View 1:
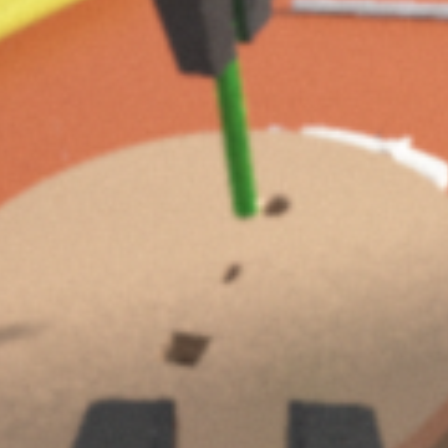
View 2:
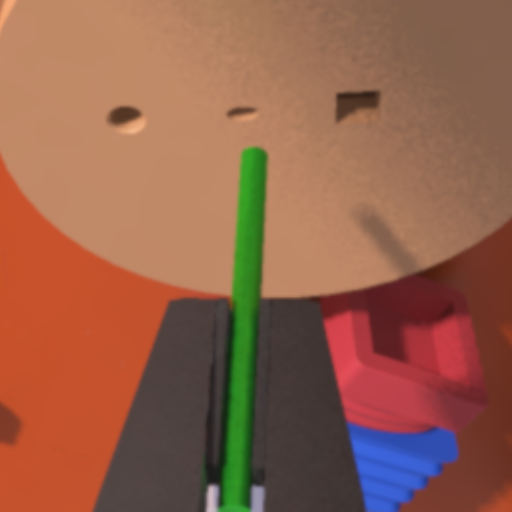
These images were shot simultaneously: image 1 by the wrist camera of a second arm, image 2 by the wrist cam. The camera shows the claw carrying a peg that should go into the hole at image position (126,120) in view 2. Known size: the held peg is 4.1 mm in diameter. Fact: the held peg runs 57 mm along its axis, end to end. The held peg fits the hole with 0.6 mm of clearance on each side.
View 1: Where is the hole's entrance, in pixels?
(273, 205)
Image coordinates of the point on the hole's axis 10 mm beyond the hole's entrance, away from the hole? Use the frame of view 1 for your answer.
(265, 158)
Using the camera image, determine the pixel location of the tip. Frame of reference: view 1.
(246, 212)
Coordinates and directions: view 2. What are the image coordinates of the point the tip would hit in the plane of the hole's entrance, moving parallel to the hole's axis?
(251, 86)
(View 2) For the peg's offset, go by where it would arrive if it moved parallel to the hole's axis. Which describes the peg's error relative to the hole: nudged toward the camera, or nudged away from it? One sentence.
It's nudged toward the camera.
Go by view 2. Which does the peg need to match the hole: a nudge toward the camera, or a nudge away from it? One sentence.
It needs a nudge away from the camera.
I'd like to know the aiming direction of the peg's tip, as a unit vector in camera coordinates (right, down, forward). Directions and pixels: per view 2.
[0.01, -0.81, 0.59]
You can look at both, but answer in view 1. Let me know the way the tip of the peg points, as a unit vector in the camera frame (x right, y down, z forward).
[0.09, 0.78, 0.61]
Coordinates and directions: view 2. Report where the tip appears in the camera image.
(254, 155)
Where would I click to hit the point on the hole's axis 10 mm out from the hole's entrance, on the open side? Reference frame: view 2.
(124, 166)
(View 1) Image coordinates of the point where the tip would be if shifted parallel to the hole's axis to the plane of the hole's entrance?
(259, 285)
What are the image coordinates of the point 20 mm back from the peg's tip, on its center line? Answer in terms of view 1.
(230, 99)
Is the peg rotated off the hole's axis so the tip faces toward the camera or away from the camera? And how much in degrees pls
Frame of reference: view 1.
Toward, 4 deg
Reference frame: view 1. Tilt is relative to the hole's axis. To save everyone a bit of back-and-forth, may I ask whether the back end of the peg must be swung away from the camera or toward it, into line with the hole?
Toward
